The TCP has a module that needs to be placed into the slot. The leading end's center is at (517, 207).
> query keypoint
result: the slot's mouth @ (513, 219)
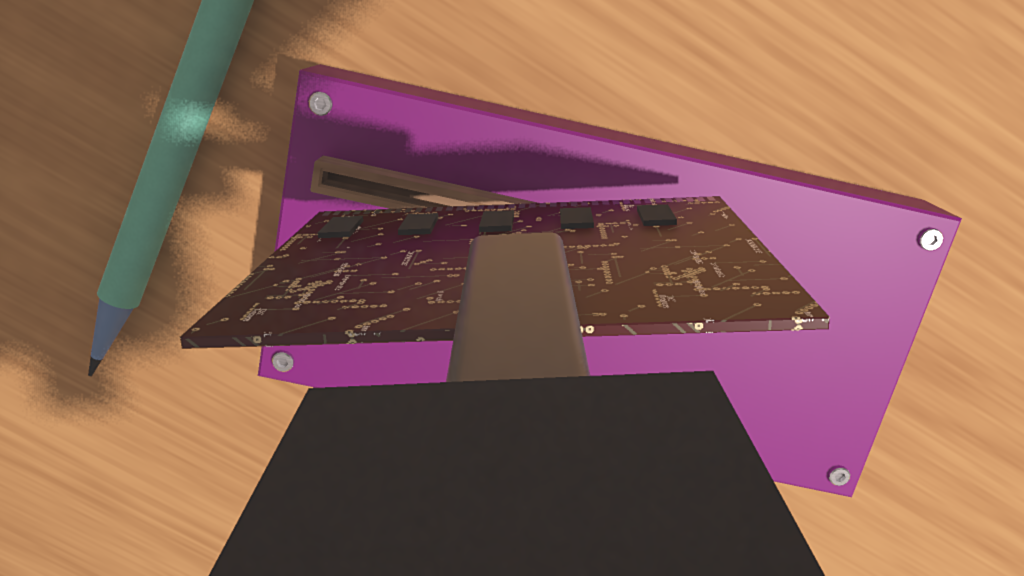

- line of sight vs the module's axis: 12.9 degrees
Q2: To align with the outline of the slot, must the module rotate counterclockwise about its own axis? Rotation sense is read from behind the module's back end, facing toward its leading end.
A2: no
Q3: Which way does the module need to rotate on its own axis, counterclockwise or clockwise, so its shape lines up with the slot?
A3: clockwise
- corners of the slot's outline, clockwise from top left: (325, 171), (699, 253), (695, 266), (323, 185)
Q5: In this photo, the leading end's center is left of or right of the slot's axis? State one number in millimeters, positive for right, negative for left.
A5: 0.9
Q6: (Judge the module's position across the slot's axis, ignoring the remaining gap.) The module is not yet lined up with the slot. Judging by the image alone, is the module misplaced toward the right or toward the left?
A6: Toward the right
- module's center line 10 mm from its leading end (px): (515, 219)
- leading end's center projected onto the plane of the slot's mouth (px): (517, 200)
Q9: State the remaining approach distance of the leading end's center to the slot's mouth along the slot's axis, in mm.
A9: Hard to tell from nearly end-on: about 1 to 20 mm. A look from the side would settle it.
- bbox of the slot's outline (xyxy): [323, 171, 699, 266]
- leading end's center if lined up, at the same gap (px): (512, 227)
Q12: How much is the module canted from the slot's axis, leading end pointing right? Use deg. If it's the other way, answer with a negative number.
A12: 1.3
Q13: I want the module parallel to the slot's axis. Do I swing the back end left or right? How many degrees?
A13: 1.3 degrees right
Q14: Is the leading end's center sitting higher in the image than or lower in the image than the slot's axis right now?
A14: higher
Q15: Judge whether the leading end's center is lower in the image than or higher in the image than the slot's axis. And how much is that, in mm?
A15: 4.1 mm higher
